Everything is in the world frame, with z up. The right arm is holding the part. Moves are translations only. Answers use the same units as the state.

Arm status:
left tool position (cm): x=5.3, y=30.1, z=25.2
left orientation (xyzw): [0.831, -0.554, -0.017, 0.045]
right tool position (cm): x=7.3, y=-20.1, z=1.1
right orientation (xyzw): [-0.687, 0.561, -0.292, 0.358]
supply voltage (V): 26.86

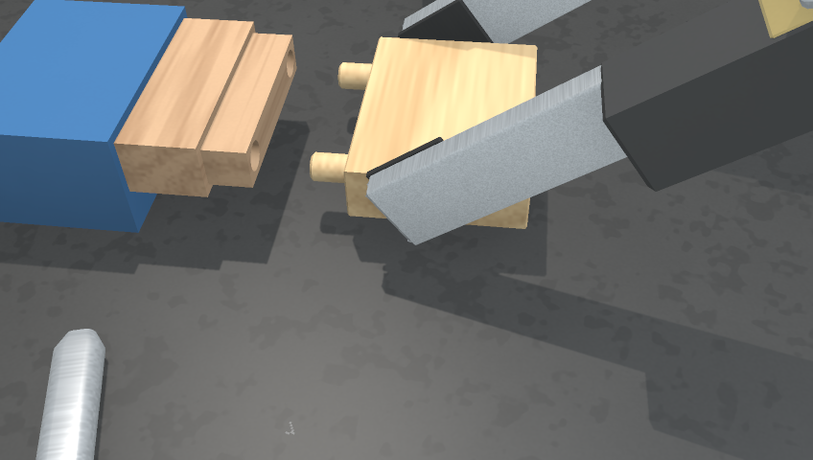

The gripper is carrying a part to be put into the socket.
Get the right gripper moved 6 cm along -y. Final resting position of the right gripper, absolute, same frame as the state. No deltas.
x=7.3, y=-26.1, z=1.1
